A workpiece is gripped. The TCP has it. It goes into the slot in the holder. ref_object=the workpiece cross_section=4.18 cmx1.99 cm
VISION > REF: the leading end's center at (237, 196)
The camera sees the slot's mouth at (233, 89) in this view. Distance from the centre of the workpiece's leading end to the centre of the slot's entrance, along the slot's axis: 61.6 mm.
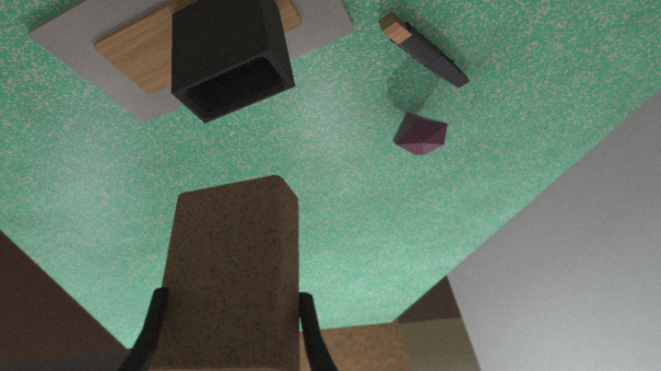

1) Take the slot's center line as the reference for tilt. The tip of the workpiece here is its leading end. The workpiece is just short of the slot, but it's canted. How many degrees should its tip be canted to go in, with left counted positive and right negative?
+9°
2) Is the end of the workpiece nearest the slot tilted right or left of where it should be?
right
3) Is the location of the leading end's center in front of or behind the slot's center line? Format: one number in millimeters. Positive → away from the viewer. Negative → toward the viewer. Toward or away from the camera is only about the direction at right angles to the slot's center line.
-12.0
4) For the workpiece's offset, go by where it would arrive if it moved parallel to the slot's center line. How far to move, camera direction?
12.0 mm away from the camera.
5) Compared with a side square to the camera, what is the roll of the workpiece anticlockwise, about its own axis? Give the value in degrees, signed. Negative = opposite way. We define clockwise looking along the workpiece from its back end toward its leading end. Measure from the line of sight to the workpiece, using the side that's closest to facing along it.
29
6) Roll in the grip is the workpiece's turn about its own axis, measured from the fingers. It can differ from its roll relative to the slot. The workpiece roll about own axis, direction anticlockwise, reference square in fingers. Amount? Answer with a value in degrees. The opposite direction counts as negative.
28
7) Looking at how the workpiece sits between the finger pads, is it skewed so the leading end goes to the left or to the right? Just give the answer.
Right
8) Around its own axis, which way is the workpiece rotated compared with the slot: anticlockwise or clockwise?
Clockwise
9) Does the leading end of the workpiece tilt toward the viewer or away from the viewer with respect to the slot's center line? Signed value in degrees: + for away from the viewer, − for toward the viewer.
2
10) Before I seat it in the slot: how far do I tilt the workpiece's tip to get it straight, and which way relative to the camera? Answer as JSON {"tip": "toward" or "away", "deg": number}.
{"tip": "toward", "deg": 2}
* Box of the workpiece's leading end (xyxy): [177, 173, 298, 215]
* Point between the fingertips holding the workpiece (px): (233, 295)
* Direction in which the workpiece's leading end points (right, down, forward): [0.07, -0.78, 0.63]
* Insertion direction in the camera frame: [-0.09, -0.79, 0.60]
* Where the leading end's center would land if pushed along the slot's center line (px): (226, 73)
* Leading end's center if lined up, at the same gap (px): (246, 209)
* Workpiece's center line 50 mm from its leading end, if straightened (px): (251, 347)
